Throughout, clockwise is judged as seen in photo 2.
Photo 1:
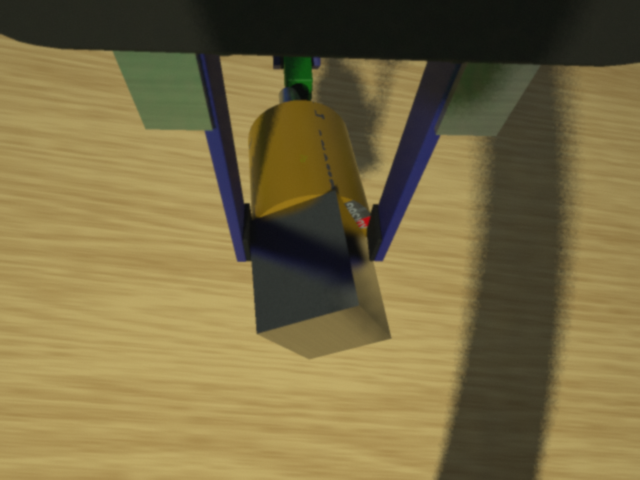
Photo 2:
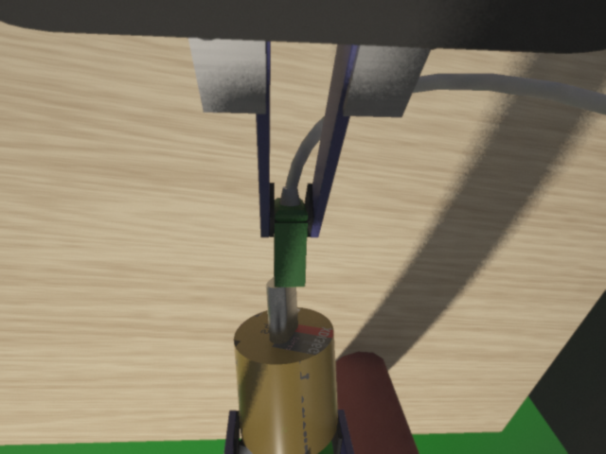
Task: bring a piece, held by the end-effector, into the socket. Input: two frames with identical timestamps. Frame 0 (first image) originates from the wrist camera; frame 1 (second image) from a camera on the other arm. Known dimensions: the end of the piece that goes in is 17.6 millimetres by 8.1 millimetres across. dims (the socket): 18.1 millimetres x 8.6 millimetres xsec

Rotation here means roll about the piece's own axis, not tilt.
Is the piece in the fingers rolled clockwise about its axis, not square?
Yes
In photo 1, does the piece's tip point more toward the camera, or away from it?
Away
